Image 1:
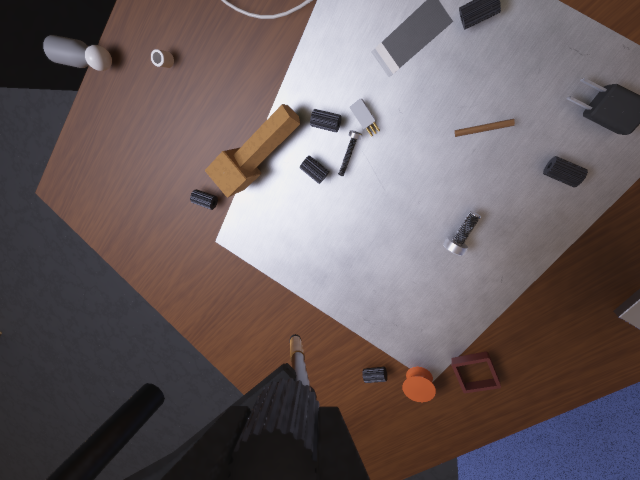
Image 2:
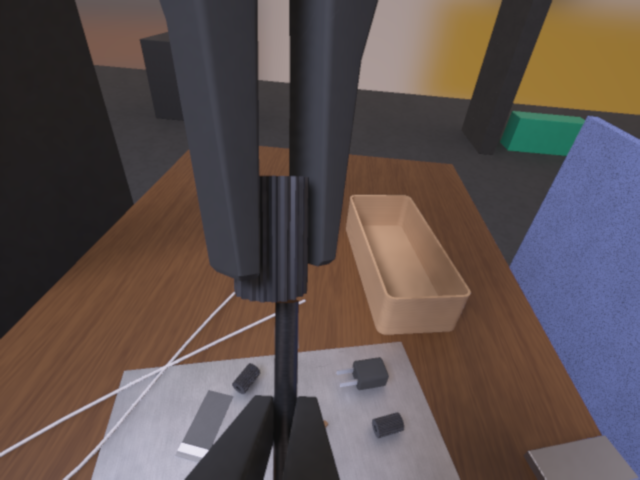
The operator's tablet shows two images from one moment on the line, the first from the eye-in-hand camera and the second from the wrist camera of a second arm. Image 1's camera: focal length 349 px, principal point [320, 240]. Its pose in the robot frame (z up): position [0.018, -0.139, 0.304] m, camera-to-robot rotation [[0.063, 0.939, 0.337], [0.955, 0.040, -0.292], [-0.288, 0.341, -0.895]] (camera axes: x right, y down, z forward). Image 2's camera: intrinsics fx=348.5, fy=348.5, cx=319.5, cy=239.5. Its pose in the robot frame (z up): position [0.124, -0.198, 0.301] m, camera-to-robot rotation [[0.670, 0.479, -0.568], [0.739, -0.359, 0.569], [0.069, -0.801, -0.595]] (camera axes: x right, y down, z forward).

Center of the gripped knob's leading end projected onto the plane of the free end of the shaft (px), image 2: [271, 302]
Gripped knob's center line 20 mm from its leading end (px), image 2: [271, 193]
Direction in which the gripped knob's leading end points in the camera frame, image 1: [0.01, 0.04, 1.00]
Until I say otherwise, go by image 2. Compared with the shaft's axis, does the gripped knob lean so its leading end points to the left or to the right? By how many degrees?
Right, 1°
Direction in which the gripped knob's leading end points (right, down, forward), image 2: [-0.02, 0.99, 0.15]
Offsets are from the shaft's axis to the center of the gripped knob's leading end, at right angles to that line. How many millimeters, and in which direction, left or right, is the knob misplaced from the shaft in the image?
3.3 mm, left
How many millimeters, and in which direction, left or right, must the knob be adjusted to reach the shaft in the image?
3.3 mm, right
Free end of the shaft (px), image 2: [287, 300]
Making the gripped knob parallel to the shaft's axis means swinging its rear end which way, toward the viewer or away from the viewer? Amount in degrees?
Away, 8°
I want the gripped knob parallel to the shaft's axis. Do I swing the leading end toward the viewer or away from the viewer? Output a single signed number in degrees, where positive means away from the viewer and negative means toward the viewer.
-8
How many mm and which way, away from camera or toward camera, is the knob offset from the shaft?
2.1 mm toward the camera.
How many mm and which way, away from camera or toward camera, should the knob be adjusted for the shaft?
2.1 mm away from the camera.
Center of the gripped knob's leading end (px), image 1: [287, 410]
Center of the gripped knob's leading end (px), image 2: [271, 290]
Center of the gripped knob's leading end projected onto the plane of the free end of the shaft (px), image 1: [287, 407]
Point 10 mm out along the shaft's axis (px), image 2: [287, 254]
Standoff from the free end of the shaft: 2.5 mm
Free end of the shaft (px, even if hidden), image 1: [304, 407]
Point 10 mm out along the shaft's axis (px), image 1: [306, 423]
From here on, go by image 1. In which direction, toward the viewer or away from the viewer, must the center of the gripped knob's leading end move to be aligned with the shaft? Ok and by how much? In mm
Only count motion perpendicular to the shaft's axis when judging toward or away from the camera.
Away, 0.5 mm
